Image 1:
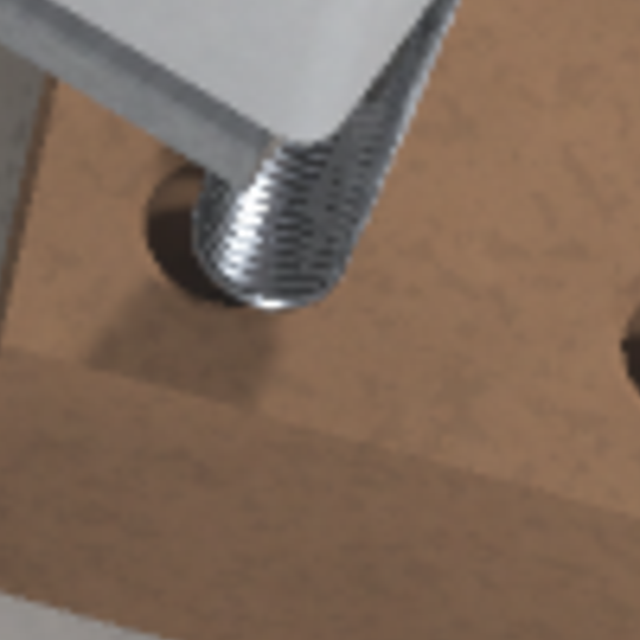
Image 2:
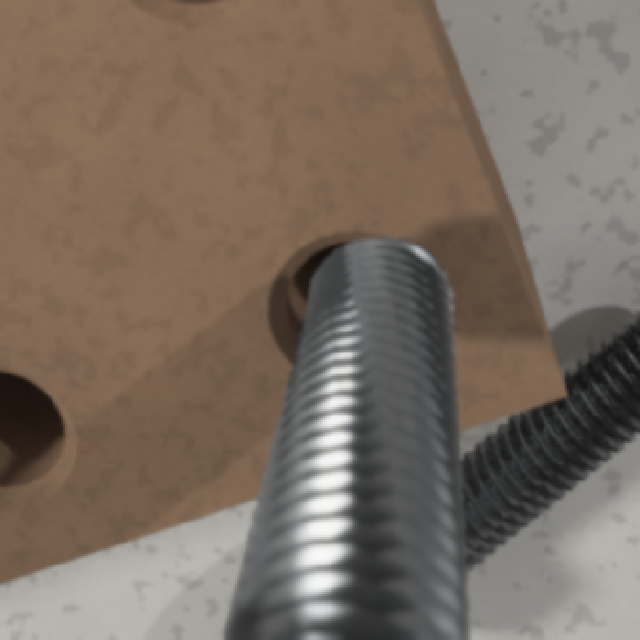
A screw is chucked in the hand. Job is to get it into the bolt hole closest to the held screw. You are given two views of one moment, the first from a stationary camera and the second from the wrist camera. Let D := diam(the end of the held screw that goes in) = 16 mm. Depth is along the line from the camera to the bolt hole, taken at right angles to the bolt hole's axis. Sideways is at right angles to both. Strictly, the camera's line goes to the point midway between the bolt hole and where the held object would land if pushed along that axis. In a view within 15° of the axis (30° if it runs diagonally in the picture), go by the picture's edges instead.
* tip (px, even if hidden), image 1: x=268, y=242
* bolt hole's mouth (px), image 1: x=228, y=223
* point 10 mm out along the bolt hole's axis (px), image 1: x=245, y=176
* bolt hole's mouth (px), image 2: x=355, y=312
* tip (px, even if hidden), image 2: x=381, y=299
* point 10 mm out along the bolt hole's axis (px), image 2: x=351, y=354
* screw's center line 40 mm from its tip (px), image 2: x=357, y=538
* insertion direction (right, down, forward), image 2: [0.00, -0.28, 0.96]
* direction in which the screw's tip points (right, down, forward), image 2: [0.03, -0.28, 0.96]
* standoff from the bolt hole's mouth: 7 mm
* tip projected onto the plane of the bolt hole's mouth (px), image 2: x=382, y=273
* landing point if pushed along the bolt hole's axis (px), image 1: x=256, y=273
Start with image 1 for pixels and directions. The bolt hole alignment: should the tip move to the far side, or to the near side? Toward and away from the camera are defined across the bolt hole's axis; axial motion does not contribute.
far side
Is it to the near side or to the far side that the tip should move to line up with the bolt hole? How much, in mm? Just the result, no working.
far side, 4 mm
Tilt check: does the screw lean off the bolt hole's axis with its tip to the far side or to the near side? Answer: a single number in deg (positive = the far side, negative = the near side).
-1
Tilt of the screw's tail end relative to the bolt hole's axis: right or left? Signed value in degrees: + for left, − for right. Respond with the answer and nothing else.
0
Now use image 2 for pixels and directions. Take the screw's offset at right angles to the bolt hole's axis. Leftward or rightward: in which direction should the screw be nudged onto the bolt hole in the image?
Leftward
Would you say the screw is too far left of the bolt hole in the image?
No
